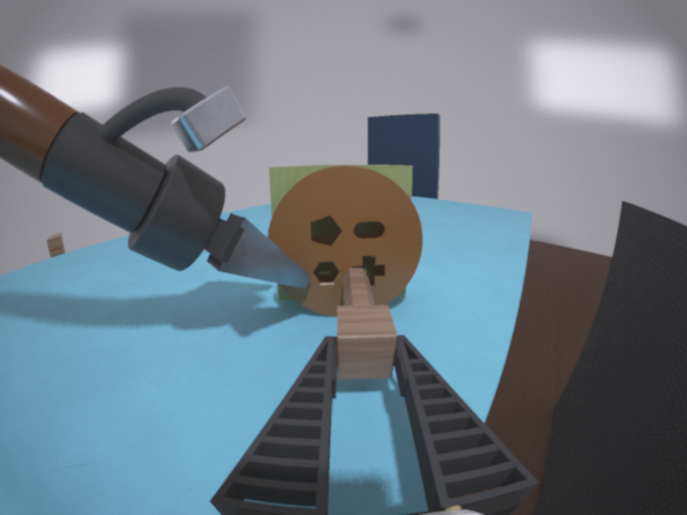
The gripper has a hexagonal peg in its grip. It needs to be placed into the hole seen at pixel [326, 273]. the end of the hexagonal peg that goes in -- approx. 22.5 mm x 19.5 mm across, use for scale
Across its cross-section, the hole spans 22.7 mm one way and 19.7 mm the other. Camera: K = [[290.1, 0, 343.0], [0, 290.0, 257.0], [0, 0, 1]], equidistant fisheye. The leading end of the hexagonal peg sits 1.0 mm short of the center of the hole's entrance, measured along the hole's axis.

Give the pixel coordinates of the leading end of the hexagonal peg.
[355, 278]

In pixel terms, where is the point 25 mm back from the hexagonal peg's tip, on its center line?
[357, 291]

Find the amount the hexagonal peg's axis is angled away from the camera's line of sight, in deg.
24

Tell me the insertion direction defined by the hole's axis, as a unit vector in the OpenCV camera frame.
[-0.09, -0.32, 0.94]

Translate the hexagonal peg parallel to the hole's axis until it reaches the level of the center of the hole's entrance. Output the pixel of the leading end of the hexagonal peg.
[355, 278]

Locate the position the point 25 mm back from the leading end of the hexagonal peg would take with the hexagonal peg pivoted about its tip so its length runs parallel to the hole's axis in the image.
[359, 290]

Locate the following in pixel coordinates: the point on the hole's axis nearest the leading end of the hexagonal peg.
[326, 273]

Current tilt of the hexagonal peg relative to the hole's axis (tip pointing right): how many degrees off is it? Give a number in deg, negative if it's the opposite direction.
4

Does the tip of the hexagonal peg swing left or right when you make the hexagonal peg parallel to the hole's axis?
left

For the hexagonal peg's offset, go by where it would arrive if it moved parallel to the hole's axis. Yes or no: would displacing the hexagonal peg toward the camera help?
Yes

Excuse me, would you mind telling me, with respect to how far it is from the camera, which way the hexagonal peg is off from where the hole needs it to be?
Too far from the camera
